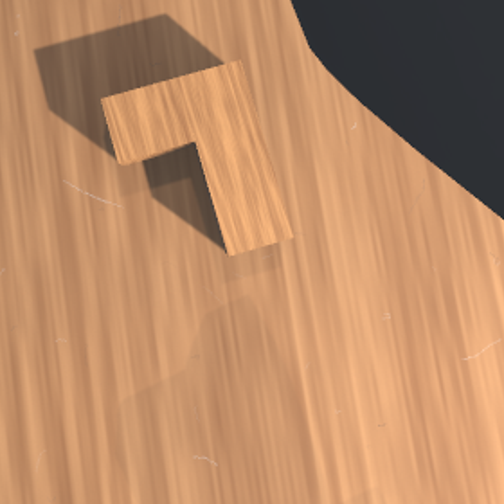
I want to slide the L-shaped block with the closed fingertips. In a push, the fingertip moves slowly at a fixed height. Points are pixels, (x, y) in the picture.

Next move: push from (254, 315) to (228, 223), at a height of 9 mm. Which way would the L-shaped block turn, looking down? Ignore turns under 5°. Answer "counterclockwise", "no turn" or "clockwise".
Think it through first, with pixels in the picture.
In the picture, it goes mostly up.
The center of mass is at (206, 147).
The push's line passes through the center of mass.
Pushing up, through the center of mass, slides it with almost no turn.
Answer: no turn
